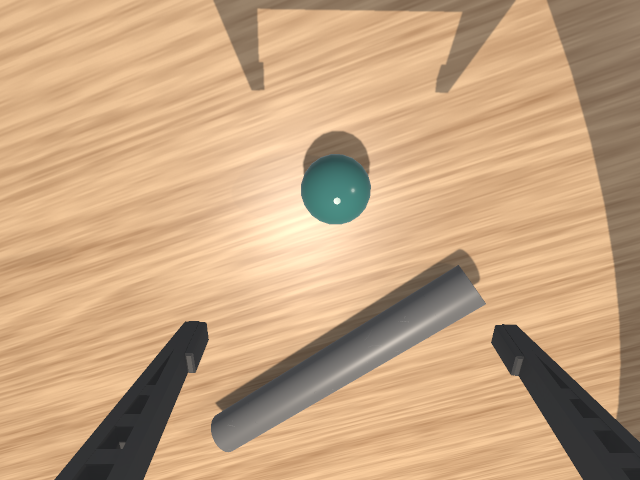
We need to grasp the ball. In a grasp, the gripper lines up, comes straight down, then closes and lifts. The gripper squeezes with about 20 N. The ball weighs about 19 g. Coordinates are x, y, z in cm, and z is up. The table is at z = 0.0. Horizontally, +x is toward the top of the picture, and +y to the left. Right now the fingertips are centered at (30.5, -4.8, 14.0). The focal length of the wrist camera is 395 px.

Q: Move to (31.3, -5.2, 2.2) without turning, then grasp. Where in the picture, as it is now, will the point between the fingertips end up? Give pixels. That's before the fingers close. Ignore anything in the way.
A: (341, 188)

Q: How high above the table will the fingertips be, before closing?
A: 2.2 cm

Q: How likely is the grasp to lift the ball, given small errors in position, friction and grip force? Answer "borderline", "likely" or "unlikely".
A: likely

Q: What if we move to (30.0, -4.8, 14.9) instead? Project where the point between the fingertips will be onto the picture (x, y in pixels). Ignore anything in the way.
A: (352, 365)

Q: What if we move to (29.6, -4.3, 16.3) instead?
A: (334, 417)

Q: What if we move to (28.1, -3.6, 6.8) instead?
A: (312, 278)

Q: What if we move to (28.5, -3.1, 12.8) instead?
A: (294, 356)
